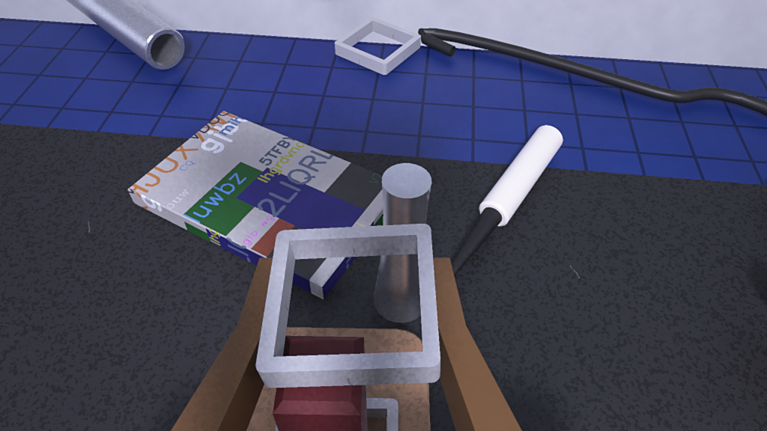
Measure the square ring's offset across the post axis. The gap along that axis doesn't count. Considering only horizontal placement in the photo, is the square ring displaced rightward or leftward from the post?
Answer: It's displaced rightward.
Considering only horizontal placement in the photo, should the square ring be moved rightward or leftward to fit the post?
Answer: It should be moved leftward.
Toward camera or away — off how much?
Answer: 11.4 mm away from the camera.
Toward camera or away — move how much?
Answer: 11.4 mm toward the camera.
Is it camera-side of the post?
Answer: No.
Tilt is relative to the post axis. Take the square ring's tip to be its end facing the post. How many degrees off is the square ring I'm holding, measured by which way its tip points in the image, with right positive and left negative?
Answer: 4°
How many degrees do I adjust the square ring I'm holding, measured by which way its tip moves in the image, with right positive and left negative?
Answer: -4°
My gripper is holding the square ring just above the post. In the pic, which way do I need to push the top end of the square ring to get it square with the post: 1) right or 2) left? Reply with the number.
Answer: 1
